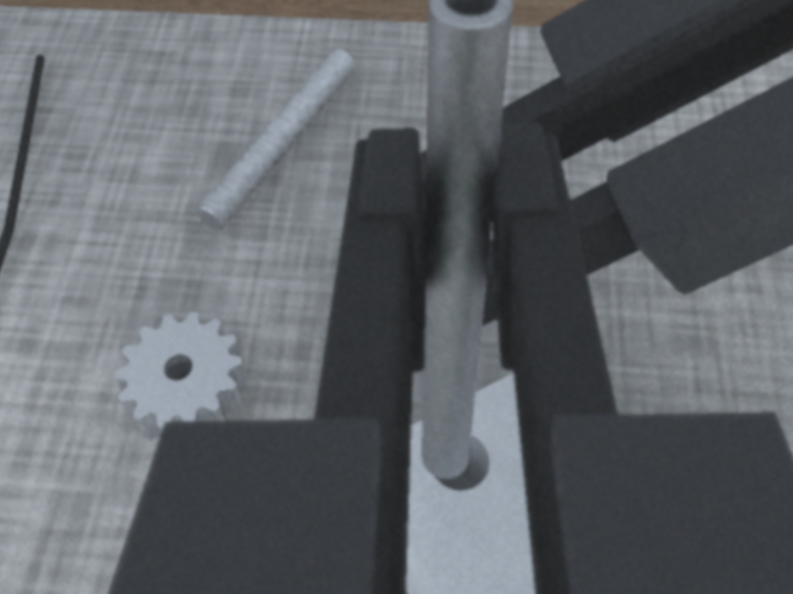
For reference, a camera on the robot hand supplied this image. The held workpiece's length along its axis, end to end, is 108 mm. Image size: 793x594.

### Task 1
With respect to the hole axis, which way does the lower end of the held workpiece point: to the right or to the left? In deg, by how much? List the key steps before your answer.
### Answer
Lower end at [445, 455]
50 mm back along its center line: [453, 305]
If it were straight, that would be at [448, 317]
The difference has a component of 5.1 px to the right
At about 6.94 px/mm, that's 5.1 / 6.94 = 0.7 mm
Its upper end leans asin(0.7 / 50) = 1° that way, so its lower end points to the left
Answer: 1° left
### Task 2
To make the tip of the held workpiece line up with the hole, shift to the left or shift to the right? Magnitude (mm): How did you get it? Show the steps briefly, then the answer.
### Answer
Lower end at [445, 455], hole at [459, 461]
Gap along the axis ≈ 12.3 mm
Pushed straight in, it lands at [444, 481]
Its miss has a component of 14.4 px to the left
Scale that way ≈ 5.22 px/mm
Offset = 14.4 / 5.22 = 2.8 mm
Answer: 2.8 mm right
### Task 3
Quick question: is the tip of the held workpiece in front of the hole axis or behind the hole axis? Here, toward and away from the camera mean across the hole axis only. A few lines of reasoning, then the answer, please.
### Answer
Lower end at [445, 455], hole at [459, 461]
Gap along the axis ≈ 12.3 mm
Pushed straight in, it lands at [444, 481]
Its miss has a component of 20.7 px toward the viewer
Scale that way ≈ 5.11 px/mm
Offset = 20.7 / 5.11 = 4.1 mm
Answer: in front
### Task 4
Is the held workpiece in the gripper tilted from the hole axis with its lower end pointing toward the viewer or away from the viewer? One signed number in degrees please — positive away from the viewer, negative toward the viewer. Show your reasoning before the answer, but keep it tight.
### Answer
If it were straight, the held workpiece would be seen about 22° from end-on
It's seen about 24° from end-on
Its upper end leans 24 - 22 = 2° away from the viewer, so its lower end points toward the viewer
Answer: -2
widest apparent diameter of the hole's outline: 60 px
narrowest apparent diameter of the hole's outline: 58 px
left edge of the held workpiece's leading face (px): [421, 454]
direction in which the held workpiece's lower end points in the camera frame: [0.01, 0.68, 0.74]
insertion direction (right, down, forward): [0.03, 0.65, 0.76]
